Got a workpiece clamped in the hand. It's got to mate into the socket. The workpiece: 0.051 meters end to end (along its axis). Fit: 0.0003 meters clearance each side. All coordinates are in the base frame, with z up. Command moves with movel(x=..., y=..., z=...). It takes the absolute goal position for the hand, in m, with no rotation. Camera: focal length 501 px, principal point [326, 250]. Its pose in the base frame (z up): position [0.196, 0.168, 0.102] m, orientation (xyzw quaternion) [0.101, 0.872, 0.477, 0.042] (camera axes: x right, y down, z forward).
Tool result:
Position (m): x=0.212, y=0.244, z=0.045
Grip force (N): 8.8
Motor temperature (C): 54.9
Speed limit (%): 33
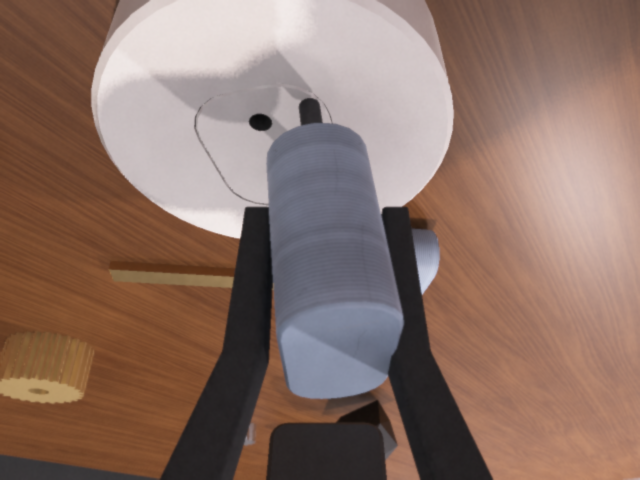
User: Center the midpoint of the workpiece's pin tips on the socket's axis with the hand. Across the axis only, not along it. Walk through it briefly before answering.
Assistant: Now at x=0.212, y=0.244, z=0.045
Move by x=0.009, y=0.004, z=0.000
x: 0.212 + 0.009 = 0.221
y: 0.244 + 0.004 = 0.248
z: 0.045 + 0.000 = 0.045
Answer: movel(x=0.221, y=0.248, z=0.045)

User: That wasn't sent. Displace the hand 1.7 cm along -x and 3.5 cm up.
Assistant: movel(x=0.195, y=0.244, z=0.080)
